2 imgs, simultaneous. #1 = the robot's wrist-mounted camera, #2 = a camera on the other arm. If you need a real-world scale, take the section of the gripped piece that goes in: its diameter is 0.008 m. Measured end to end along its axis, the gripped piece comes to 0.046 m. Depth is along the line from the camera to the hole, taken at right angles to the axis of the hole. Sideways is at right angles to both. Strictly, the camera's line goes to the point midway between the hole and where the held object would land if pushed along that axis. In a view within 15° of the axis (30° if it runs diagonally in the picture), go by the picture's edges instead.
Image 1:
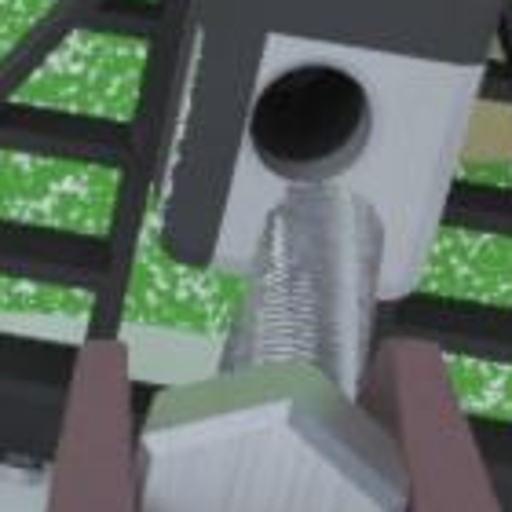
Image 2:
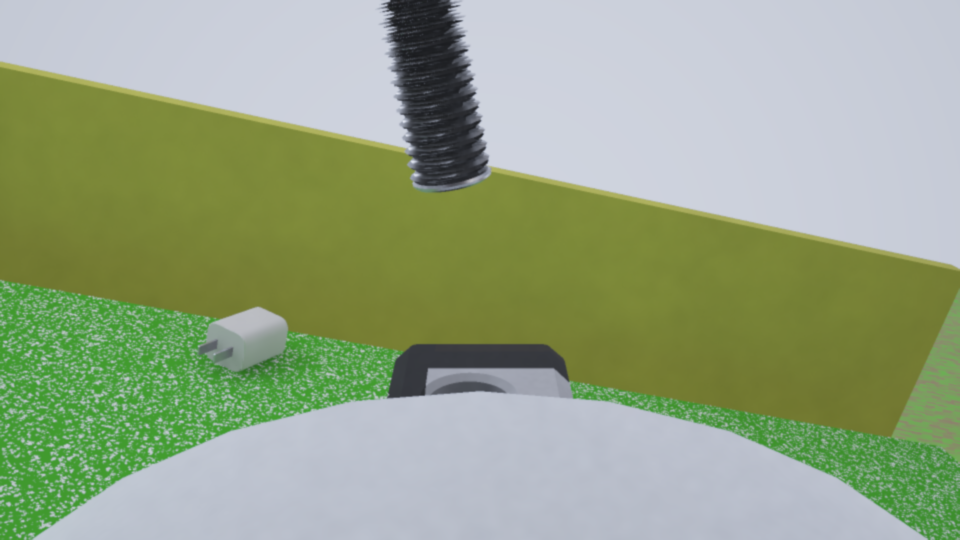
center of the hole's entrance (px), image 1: (311, 127)
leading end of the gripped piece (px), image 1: (322, 239)
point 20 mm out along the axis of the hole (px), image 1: (341, 210)
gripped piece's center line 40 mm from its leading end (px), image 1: (263, 494)
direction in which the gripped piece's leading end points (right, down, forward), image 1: [0.26, -0.45, 0.85]
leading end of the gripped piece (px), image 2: (452, 180)
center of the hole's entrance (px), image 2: (469, 395)
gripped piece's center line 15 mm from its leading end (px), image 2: (422, 20)
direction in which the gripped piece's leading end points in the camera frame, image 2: [0.17, 0.92, 0.36]
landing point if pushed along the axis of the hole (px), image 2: (455, 400)
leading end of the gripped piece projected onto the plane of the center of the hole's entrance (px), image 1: (289, 135)

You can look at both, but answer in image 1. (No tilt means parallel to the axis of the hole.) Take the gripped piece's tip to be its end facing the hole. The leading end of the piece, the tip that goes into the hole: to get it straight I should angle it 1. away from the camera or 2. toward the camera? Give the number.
2

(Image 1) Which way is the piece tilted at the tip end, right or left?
Right
